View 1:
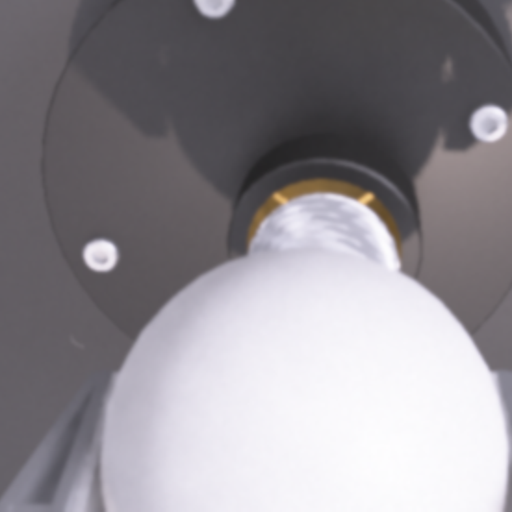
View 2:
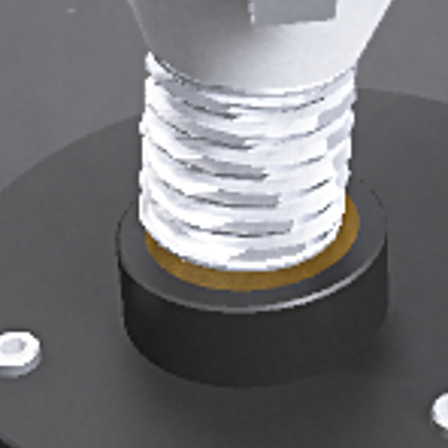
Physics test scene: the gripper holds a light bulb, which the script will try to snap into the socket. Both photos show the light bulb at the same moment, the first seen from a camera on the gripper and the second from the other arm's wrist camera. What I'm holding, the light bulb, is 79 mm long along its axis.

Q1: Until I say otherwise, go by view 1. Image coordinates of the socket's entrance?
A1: [324, 249]
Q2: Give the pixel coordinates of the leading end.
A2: [323, 259]
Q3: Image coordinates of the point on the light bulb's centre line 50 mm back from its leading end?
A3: [306, 422]
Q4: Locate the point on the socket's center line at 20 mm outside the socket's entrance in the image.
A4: [317, 313]
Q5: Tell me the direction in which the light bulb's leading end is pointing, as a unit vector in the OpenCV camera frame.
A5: [0.06, -0.22, 0.97]
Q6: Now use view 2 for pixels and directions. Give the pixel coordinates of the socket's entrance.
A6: [252, 225]
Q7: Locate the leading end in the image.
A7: [241, 216]
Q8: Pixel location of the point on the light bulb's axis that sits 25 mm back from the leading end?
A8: [254, 41]
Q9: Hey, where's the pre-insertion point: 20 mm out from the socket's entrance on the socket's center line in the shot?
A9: [244, 87]
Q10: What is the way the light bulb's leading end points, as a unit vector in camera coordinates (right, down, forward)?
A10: [-0.11, 0.89, 0.44]
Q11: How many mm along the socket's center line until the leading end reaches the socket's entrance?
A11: 1.4 mm
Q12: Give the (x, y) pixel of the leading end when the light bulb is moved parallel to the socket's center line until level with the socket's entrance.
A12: [242, 226]
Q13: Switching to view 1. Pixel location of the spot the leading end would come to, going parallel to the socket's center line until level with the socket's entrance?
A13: [323, 255]
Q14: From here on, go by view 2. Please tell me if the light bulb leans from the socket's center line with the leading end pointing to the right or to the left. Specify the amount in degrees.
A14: Left, 6.3 degrees
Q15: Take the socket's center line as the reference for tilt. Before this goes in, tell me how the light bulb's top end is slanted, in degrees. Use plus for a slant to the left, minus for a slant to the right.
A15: -6.3°
